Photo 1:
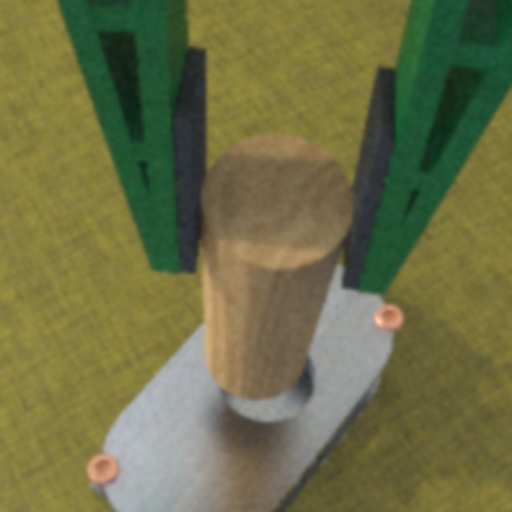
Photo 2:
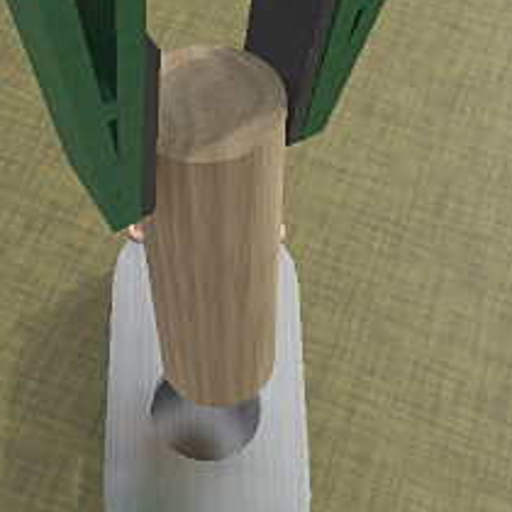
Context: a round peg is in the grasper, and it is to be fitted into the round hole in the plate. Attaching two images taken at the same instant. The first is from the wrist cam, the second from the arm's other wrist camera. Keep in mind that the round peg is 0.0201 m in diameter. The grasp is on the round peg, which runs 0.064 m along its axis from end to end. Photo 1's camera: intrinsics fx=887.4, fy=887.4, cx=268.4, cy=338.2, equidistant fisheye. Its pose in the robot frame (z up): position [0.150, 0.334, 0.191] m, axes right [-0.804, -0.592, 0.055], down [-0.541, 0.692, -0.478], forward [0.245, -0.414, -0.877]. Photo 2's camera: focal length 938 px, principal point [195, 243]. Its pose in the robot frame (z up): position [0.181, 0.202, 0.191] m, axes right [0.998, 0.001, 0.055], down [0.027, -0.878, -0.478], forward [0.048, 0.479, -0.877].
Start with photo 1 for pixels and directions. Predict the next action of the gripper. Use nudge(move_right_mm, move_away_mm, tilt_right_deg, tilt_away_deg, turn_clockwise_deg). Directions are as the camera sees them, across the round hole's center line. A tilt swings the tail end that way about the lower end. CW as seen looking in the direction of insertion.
nudge(2.9, 2.8, -1, 9, 0)
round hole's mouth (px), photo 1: [267, 376]
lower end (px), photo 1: [255, 351]
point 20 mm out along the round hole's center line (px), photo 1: [272, 331]
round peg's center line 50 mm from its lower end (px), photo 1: [271, 243]
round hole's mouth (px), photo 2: [206, 406]
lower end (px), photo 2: [218, 356]
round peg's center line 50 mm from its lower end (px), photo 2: [208, 174]
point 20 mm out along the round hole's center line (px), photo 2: [214, 368]
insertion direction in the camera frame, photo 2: [-0.06, 0.48, 0.88]
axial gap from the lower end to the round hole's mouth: 0.0160 m
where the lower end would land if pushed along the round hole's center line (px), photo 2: [212, 387]
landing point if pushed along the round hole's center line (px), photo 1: [252, 386]
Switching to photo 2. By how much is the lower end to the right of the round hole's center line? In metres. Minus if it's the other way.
0.0003
